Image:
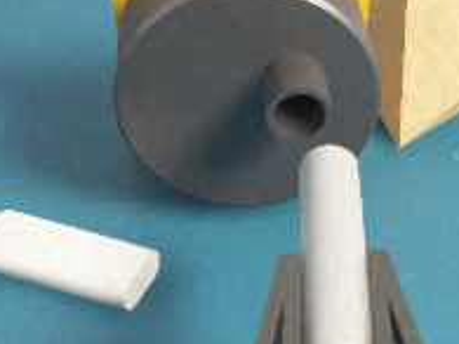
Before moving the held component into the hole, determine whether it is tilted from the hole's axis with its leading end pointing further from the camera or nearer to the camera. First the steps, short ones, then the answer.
Leading end at [328, 164]
30 mm back along its center line: [334, 276]
If it were straight, that would be at [350, 278]
The difference has a component of 4.9 px nearer to the camera
At about 4.31 px/mm, that's 4.9 / 4.31 = 1.1 mm
Its tail end leans asin(1.1 / 30) = 2° that way, so its leading end points further from the camera
=> Further

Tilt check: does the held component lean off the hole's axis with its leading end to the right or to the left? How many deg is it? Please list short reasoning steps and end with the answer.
Leading end at [328, 164]
30 mm back along its center line: [334, 276]
If it were straight, that would be at [350, 278]
The difference has a component of 15.4 px to the left
At about 6.19 px/mm, that's 15.4 / 6.19 = 2.5 mm
Its tail end leans asin(2.5 / 30) = 5° that way, so its leading end points to the right
=> 5 degrees right

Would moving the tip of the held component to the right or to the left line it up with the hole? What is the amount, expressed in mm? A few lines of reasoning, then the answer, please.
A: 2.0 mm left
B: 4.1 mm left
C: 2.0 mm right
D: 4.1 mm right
Leading end at [328, 164], hole at [299, 116]
Gap along the axis ≈ 20.6 mm
Pushed straight in, it lands at [317, 101]
Its miss has a component of 20.0 px to the right
Scale that way ≈ 4.91 px/mm
Offset = 20.0 / 4.91 = 4.1 mm
=> B

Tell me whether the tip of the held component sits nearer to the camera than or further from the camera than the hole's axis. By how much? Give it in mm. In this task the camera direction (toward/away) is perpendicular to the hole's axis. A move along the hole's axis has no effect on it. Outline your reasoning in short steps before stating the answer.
Leading end at [328, 164], hole at [299, 116]
Gap along the axis ≈ 20.6 mm
Pushed straight in, it lands at [317, 101]
Its miss has a component of 12.0 px nearer to the camera
Scale that way ≈ 4.08 px/mm
Offset = 12.0 / 4.08 = 2.9 mm
=> 2.9 mm nearer
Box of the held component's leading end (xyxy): [307, 147, 349, 181]
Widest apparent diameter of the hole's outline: 54 px
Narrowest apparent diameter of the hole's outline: 45 px
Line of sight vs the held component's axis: 37 degrees
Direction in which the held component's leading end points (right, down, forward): [-0.06, -0.67, 0.74]
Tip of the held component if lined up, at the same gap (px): [309, 180]
